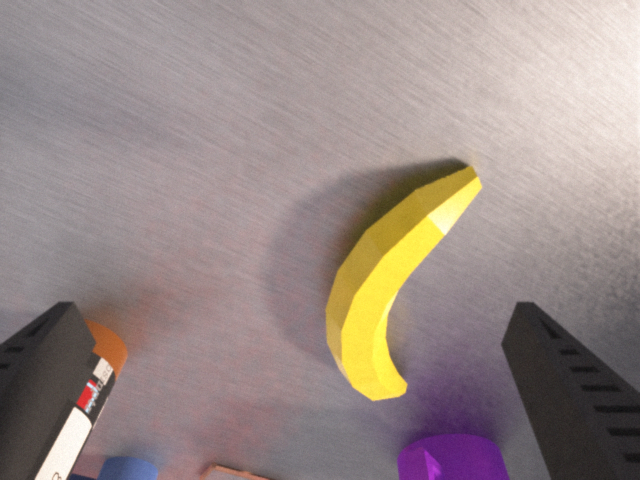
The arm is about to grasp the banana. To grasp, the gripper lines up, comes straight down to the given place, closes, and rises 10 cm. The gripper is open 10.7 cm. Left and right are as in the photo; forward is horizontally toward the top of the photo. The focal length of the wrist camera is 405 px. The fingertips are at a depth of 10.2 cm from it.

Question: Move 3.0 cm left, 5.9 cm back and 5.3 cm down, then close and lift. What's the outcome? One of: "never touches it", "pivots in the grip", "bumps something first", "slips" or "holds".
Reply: bumps something first

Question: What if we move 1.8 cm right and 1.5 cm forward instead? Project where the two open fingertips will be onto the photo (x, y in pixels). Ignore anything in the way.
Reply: (141, 280) and (609, 280)

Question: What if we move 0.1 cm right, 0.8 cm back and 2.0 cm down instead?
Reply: (131, 291) and (482, 291)

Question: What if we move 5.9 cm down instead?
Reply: (162, 203) and (452, 200)

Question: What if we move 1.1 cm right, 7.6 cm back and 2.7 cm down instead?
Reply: (205, 397) and (461, 399)

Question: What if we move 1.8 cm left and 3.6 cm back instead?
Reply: (67, 400) and (414, 403)
